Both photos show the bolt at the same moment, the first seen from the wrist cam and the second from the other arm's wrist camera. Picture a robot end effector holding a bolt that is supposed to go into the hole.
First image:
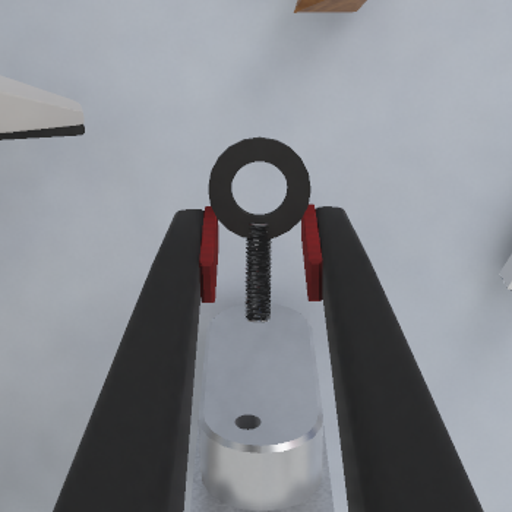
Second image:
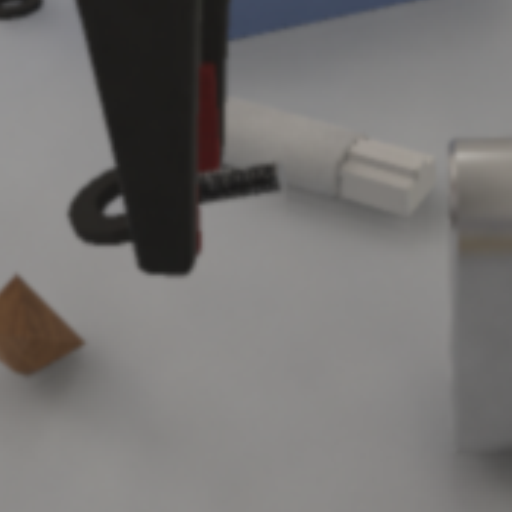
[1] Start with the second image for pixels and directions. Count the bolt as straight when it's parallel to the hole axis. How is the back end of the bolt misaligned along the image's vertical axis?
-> Tilted down

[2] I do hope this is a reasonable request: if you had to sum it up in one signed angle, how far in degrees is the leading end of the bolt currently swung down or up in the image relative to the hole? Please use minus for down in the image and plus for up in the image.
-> +8°

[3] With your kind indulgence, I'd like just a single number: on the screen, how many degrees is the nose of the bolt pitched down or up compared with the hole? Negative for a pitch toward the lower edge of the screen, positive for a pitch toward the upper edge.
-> +8°

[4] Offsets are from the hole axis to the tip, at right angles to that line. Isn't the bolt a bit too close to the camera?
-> Yes

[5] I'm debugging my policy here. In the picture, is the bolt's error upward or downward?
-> Upward

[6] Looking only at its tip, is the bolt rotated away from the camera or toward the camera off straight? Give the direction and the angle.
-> Toward the camera, 8°

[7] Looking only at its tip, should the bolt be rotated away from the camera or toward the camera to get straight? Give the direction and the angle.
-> Away from the camera, 8°

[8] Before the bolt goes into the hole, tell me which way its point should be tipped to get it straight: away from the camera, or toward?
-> Away
